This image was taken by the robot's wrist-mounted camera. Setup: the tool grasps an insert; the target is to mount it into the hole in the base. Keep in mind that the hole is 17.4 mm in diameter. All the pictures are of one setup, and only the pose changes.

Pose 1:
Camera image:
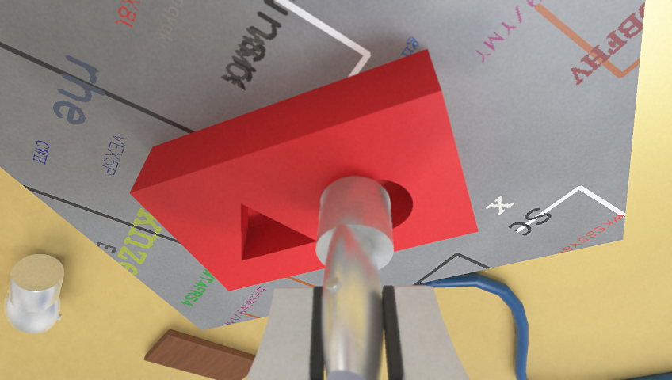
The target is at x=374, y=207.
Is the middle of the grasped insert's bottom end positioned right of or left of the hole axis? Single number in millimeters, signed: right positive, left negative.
-4.3
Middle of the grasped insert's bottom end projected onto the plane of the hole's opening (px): x=355, y=197

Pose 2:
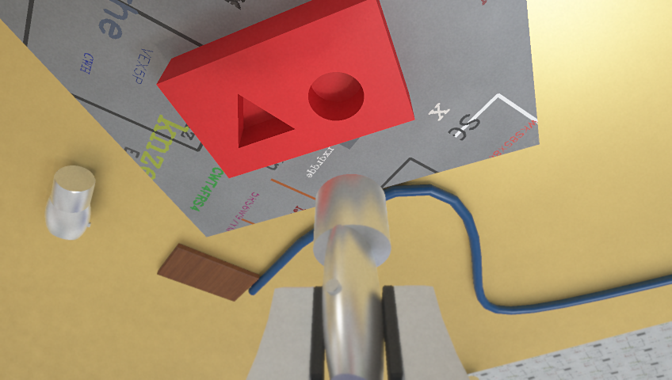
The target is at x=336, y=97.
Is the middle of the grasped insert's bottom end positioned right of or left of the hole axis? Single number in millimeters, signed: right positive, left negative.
3.3
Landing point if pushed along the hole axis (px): x=346, y=83

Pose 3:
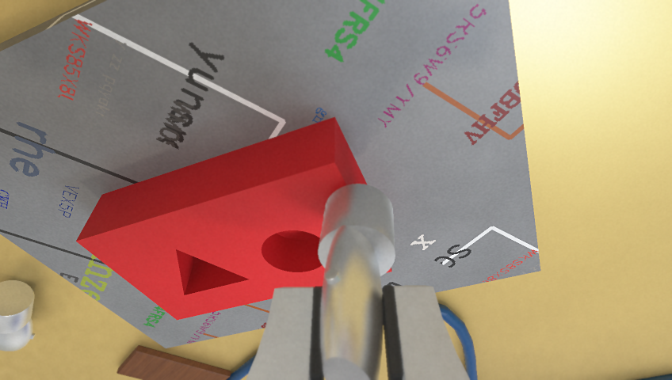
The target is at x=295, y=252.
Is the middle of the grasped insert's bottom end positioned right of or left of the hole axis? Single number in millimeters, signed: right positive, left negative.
15.0
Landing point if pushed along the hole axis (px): x=358, y=204

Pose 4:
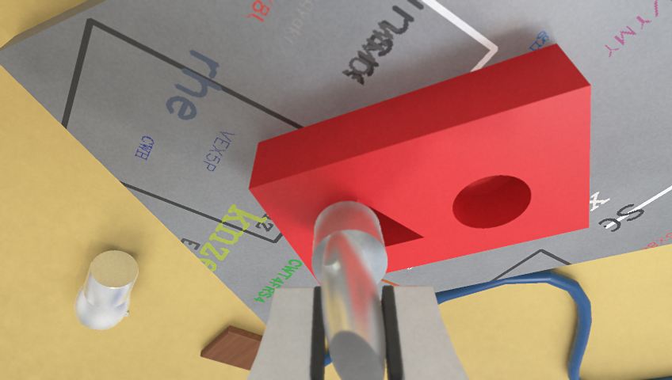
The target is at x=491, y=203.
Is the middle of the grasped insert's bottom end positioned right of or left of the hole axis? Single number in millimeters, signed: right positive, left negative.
-33.1
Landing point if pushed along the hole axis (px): x=346, y=220

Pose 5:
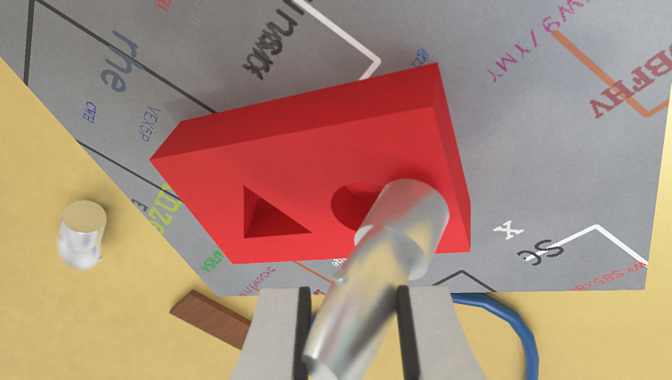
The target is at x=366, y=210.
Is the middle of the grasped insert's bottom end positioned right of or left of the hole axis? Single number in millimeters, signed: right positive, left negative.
10.3
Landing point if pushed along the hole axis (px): x=416, y=196

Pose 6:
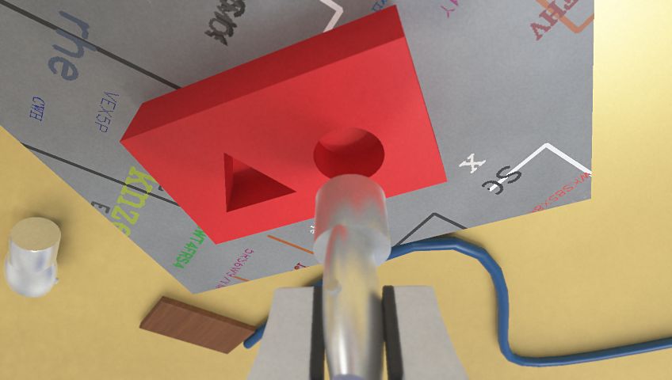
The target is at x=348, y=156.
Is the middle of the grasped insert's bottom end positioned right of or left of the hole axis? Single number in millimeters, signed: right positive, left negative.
0.0
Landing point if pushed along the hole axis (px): x=348, y=156

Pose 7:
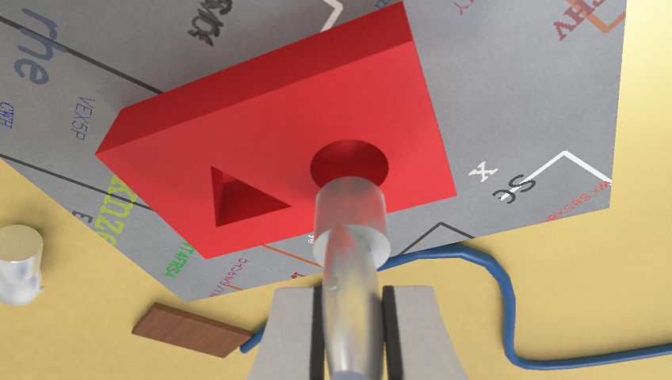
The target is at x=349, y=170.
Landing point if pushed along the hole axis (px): x=349, y=185
